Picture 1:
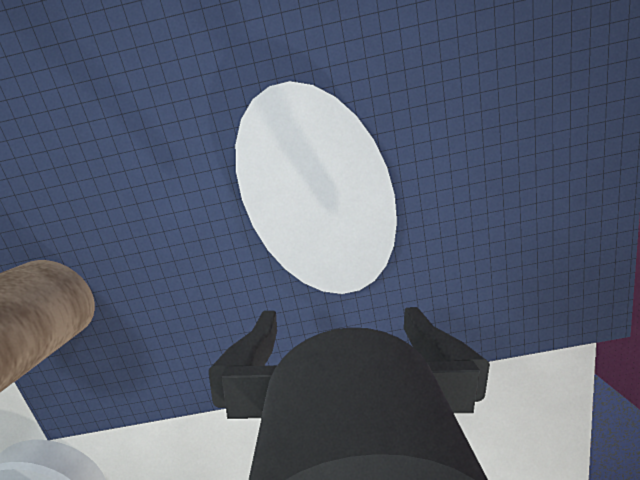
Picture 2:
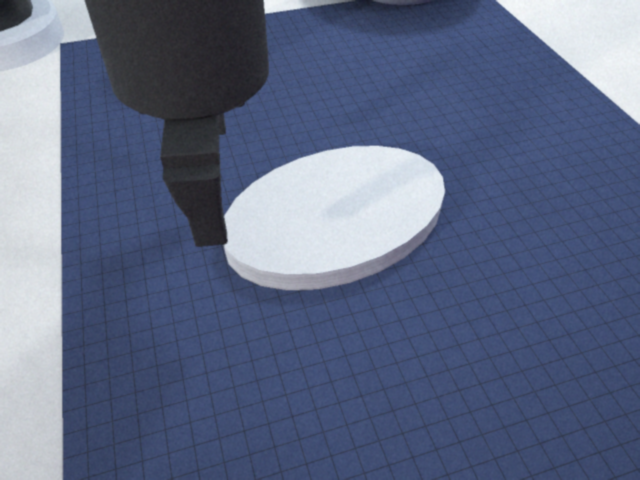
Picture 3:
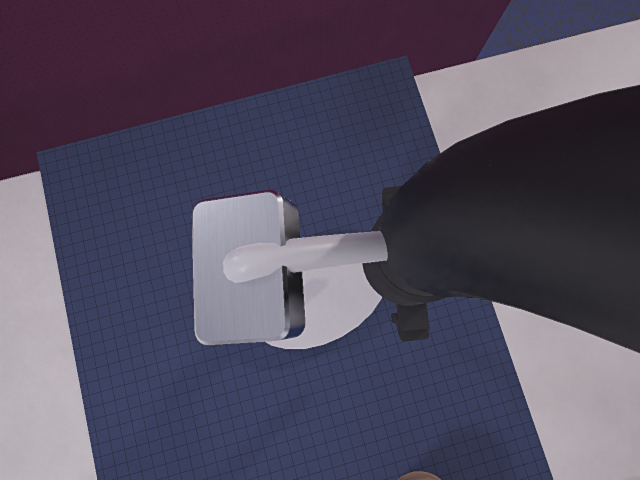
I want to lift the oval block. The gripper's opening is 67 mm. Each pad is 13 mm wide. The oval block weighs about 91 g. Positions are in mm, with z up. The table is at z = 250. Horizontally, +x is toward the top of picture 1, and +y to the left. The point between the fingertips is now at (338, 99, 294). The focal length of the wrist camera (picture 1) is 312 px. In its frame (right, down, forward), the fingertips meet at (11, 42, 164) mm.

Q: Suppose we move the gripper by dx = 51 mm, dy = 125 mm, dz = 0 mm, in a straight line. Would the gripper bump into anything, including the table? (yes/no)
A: no

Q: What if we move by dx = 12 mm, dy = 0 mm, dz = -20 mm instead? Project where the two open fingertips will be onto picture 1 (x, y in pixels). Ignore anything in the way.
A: (280, 284) and (396, 281)

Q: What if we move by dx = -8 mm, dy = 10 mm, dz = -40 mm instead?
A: (269, 300) and (371, 297)

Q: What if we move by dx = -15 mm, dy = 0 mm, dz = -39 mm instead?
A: (285, 310) and (386, 308)
